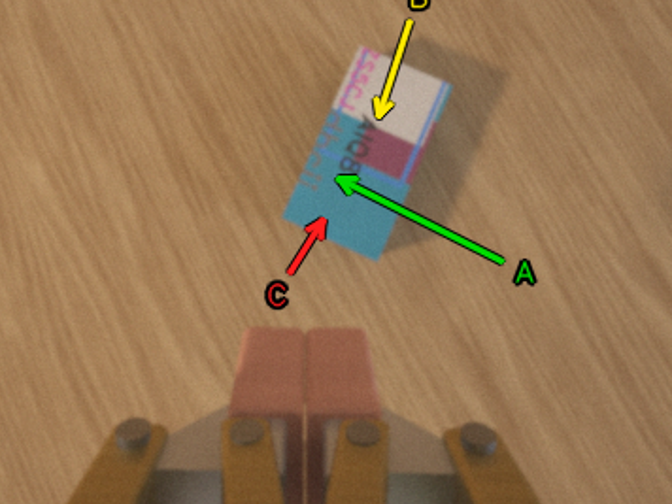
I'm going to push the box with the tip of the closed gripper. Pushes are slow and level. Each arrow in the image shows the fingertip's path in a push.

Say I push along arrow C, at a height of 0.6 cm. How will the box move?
It slides along with almost no turn.
